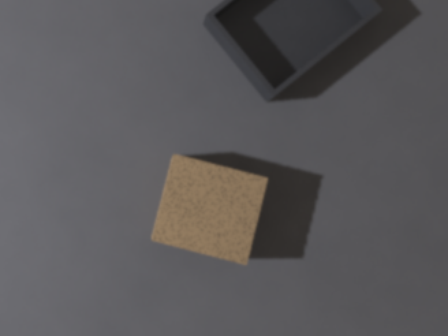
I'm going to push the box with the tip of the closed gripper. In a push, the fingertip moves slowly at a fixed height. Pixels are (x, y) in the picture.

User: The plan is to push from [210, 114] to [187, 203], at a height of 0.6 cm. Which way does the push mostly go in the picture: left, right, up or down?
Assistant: down

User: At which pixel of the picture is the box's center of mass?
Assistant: [207, 208]

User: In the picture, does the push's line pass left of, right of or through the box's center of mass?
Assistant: Left of it

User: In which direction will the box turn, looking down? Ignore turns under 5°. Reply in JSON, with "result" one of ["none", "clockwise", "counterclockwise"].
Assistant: {"result": "counterclockwise"}
